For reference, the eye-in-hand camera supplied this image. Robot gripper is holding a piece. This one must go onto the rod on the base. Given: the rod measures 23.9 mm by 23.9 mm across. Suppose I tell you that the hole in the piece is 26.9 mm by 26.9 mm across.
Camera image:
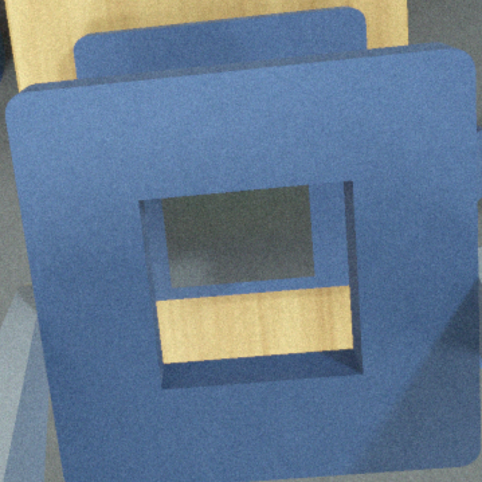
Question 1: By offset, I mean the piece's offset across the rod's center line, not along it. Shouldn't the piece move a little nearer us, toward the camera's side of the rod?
Yes

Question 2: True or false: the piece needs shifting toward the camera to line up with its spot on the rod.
True

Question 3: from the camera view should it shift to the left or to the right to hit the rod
to the left

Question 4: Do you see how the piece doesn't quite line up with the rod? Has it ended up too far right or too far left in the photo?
It's ended up too far right.
